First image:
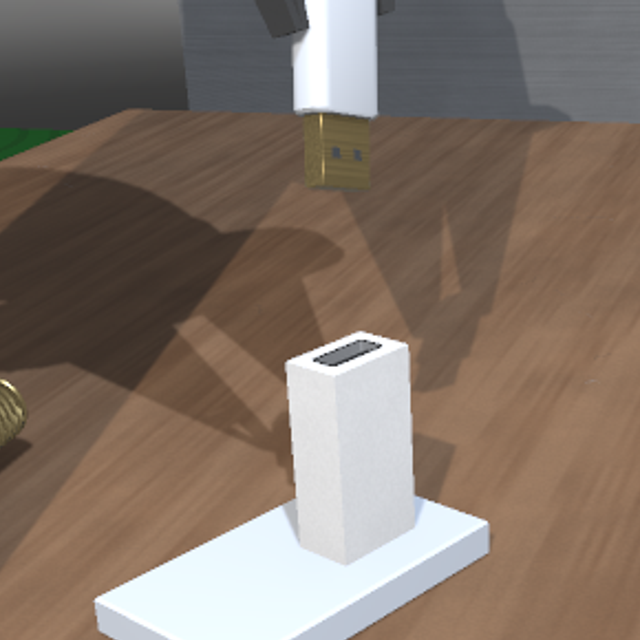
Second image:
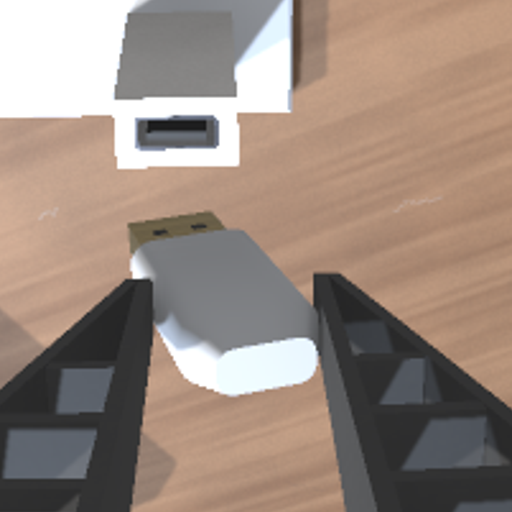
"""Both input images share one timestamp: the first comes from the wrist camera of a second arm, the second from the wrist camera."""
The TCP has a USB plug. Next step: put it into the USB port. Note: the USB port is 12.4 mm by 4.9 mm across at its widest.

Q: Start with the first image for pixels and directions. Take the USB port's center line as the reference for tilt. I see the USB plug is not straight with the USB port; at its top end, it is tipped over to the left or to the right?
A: It is tipped to the right.
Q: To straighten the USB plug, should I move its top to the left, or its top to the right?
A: Top to the left
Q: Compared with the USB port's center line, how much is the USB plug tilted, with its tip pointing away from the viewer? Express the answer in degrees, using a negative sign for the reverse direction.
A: -19
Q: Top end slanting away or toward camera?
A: away
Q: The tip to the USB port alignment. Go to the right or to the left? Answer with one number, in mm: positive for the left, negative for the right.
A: 0.0
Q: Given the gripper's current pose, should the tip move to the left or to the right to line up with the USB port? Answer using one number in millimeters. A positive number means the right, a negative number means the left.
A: 0.0
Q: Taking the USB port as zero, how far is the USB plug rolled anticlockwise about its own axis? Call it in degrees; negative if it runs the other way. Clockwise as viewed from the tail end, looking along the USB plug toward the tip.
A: 1
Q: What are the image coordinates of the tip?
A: x=338, y=189
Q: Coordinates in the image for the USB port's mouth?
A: x=347, y=352
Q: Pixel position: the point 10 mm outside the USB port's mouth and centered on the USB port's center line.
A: x=344, y=300
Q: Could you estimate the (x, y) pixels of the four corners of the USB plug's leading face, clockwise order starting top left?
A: x=304, y=188, x=323, y=185, x=371, y=190, x=352, y=192
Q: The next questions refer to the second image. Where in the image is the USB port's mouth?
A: x=176, y=133
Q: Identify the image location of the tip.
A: x=171, y=231
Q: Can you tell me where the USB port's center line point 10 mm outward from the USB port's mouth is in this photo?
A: x=174, y=162
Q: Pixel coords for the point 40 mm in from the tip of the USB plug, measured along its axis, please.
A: x=256, y=352
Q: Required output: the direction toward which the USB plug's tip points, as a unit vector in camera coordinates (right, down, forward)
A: [-0.18, -0.34, 0.92]
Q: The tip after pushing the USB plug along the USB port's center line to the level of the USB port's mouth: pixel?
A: x=176, y=133
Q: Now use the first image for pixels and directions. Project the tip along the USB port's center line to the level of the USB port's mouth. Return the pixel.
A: x=347, y=352
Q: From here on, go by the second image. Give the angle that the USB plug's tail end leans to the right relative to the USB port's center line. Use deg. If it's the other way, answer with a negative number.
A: 14
